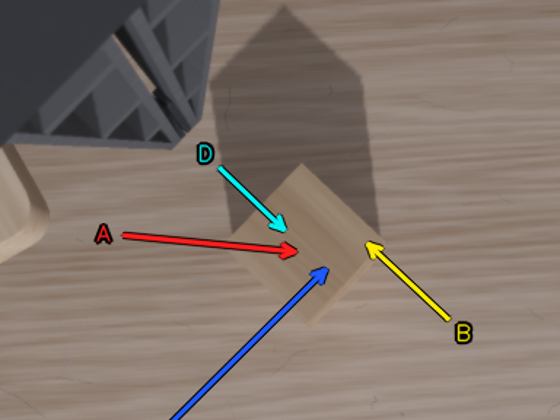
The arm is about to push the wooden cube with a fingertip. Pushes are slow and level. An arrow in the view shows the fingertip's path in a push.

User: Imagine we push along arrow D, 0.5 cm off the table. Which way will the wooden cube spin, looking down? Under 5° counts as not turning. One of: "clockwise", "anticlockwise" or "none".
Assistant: none
